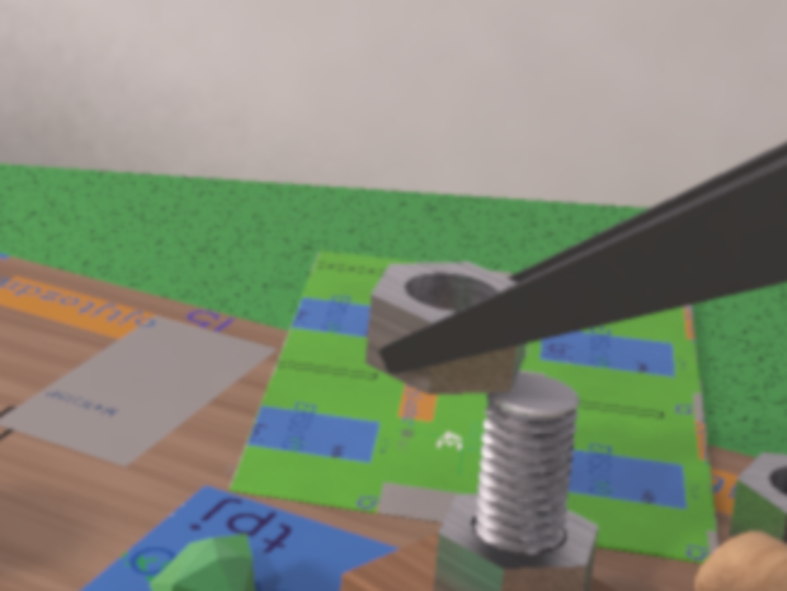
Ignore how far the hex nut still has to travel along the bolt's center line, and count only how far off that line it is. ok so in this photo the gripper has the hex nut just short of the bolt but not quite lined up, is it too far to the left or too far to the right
too far to the left

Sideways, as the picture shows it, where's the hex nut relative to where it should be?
Too far left

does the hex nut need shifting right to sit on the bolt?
yes

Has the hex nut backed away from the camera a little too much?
Yes

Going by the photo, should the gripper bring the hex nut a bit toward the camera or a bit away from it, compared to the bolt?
A bit toward the camera, 4.2 mm.
